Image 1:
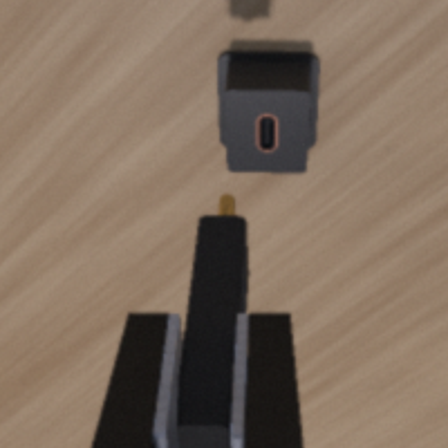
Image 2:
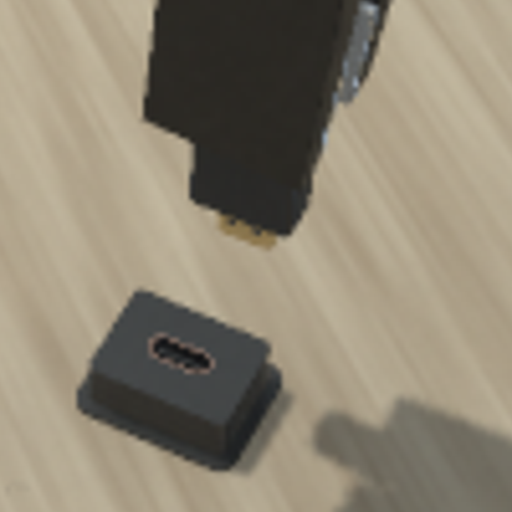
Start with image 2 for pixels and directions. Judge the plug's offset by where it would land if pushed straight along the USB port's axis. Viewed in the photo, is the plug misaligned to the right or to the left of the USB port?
Right
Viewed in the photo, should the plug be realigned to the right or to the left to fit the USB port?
Left
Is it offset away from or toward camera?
Away
